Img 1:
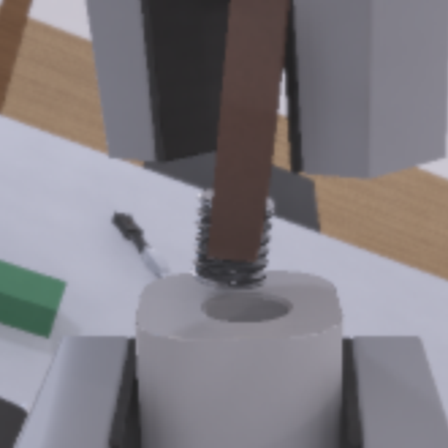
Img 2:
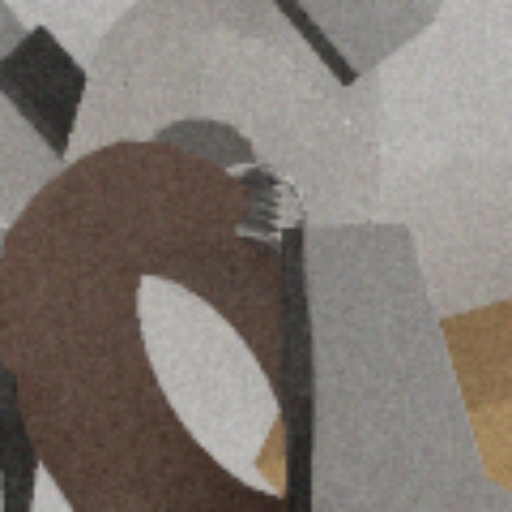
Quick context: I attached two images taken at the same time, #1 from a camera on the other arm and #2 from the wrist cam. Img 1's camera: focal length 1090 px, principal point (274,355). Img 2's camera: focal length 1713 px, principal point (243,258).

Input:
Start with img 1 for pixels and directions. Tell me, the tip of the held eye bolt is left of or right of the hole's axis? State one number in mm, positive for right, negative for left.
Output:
-2.3
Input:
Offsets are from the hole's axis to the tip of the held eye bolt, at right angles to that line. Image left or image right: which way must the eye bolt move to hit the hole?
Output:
Image right
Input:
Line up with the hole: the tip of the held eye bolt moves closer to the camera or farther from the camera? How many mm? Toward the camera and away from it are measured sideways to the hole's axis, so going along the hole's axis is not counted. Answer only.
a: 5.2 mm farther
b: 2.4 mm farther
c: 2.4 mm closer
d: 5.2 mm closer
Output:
d
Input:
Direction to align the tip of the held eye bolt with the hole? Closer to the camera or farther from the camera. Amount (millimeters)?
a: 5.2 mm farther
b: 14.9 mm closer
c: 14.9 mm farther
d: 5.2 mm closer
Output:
d
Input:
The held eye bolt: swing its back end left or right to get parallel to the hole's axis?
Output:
left
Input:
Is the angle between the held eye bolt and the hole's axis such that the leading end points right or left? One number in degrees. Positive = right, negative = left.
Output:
-6.7
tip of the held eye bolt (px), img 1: (228,279)
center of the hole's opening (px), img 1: (246,306)
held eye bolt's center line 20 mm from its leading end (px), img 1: (244,121)
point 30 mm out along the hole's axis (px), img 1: (242,58)
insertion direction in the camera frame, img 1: [0.01, 0.93, 0.37]
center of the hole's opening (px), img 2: (200,170)
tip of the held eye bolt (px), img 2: (255,203)
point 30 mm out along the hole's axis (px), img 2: (170,362)
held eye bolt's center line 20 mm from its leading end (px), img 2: (225,344)
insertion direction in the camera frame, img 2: [0.06, -0.55, 0.84]
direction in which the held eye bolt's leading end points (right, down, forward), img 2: [0.13, -0.62, 0.78]
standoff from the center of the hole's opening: 2.0 mm
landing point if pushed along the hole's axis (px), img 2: (256,191)
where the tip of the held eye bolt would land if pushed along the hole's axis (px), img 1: (228,293)
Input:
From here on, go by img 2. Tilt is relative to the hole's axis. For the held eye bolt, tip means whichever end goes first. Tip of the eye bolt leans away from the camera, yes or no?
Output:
No
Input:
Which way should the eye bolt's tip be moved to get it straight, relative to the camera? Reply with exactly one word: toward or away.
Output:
away
